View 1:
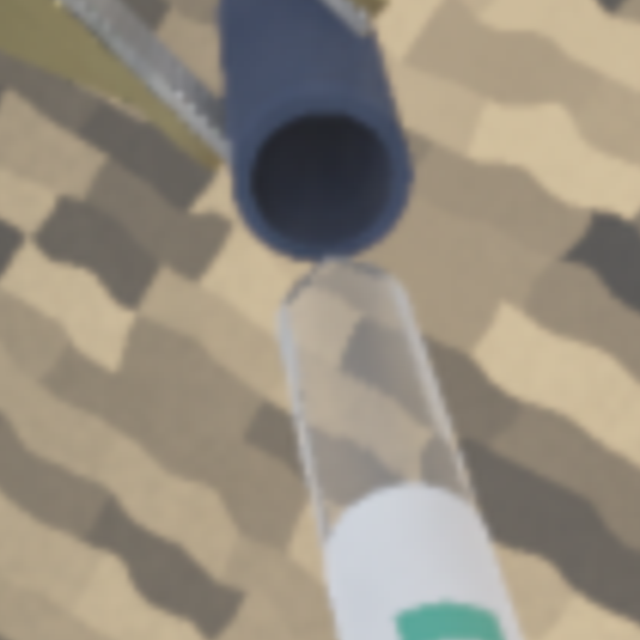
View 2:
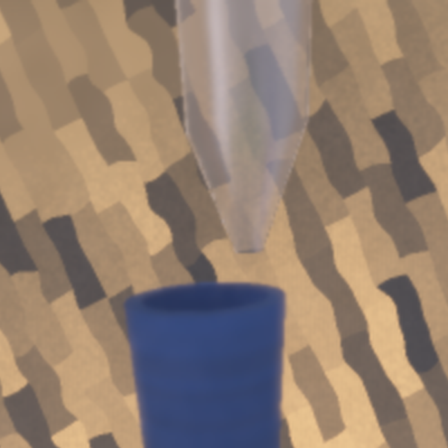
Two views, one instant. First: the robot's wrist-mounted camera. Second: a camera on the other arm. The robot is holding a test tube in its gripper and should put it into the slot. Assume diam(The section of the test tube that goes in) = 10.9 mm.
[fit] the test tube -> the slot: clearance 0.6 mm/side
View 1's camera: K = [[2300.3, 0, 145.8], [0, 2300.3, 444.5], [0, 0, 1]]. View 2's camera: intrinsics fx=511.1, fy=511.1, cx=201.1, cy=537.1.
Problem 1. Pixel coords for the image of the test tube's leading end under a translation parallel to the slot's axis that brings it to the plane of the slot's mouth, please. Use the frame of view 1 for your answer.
(328, 259)
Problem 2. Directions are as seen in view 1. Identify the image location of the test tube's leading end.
(331, 273)
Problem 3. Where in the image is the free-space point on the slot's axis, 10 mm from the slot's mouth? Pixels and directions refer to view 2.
(199, 167)
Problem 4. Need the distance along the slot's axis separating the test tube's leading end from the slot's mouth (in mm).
2.9 mm
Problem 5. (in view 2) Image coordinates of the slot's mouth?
(204, 296)
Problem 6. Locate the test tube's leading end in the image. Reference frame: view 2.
(249, 251)
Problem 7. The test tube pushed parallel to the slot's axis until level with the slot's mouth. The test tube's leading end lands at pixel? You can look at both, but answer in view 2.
(249, 283)
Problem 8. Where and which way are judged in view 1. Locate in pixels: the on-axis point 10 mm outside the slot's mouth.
(330, 226)
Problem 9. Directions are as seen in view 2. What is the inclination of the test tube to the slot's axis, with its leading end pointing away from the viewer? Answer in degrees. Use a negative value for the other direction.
-1.5
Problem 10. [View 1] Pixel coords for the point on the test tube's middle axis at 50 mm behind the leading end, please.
(415, 586)
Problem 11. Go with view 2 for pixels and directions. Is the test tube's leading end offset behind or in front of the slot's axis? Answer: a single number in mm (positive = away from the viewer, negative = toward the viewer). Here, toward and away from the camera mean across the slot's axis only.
5.8
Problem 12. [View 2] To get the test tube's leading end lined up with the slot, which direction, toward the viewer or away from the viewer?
toward
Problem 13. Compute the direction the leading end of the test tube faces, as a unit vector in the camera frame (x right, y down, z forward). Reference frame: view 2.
[0.08, 0.82, 0.56]
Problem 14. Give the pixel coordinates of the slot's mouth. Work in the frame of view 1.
(322, 180)
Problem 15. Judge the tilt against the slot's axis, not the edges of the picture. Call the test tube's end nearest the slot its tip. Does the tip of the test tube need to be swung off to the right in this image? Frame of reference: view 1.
Yes.
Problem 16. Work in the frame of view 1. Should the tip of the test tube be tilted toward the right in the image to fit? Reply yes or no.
yes
